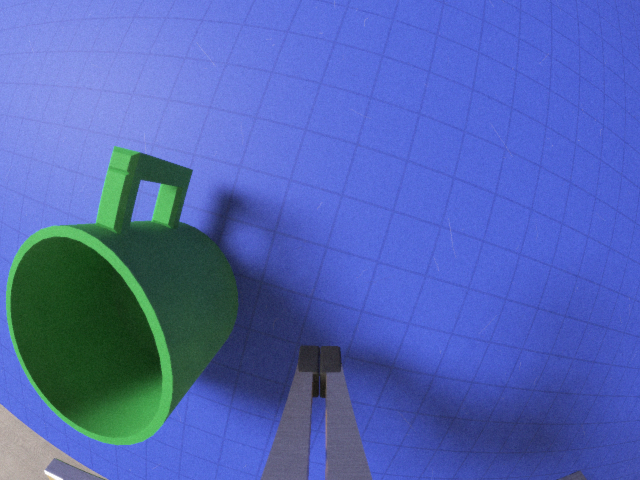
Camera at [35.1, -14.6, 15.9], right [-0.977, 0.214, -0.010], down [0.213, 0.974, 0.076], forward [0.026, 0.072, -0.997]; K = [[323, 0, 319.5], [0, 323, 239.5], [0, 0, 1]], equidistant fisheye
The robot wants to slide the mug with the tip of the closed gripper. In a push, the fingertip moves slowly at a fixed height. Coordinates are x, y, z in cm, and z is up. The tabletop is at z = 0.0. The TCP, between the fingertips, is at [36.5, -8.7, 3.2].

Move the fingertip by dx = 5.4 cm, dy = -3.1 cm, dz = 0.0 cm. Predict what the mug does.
It slides along with almost no turn.

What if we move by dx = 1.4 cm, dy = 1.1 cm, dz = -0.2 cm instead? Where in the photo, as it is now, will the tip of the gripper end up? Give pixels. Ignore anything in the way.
[294, 383]

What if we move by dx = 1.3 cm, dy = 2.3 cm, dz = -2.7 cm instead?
[306, 377]
